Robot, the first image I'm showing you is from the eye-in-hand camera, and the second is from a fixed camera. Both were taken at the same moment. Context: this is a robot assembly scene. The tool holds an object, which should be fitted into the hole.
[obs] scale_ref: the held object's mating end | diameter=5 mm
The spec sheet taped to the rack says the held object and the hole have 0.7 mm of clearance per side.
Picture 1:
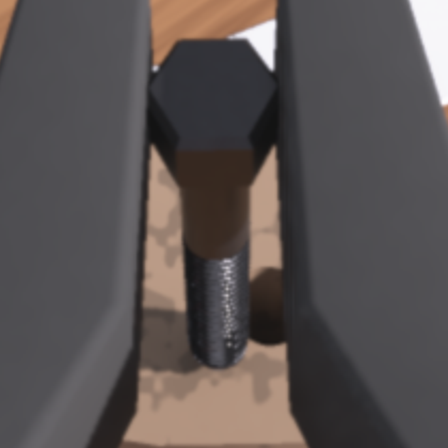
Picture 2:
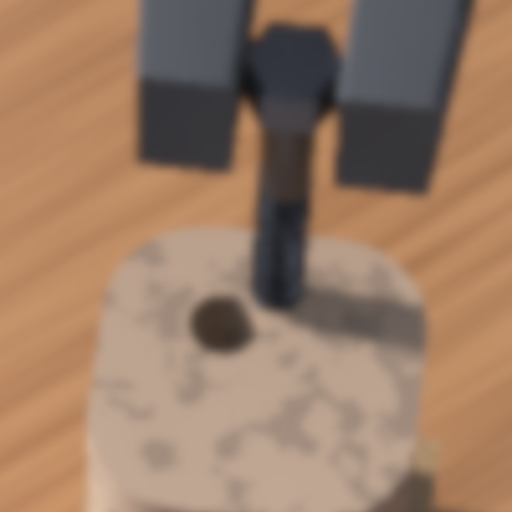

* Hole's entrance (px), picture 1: x=269, y=305
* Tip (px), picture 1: x=218, y=338
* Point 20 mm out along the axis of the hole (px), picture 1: x=277, y=173
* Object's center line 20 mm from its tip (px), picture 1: x=215, y=205
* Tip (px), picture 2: x=276, y=291
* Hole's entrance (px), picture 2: x=224, y=324
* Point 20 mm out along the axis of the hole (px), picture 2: x=228, y=191
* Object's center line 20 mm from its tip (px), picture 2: x=286, y=158
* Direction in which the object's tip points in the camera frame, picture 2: [0.00, 0.39, 0.92]
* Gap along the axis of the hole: 1.3 mm
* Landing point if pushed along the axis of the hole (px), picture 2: x=276, y=299
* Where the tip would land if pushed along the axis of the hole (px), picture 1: x=218, y=345
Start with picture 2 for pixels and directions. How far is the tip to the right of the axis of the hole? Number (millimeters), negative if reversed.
4.5
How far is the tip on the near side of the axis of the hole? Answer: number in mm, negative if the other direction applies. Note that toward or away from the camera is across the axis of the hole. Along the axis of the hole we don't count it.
-2.7
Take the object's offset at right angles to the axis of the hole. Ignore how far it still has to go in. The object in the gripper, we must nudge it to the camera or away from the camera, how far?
To the camera, 2.7 mm.
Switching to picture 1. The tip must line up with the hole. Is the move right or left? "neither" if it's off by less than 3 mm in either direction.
Right
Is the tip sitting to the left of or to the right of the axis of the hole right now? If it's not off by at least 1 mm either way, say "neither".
Left
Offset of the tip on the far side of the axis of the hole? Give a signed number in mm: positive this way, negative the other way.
-3.4
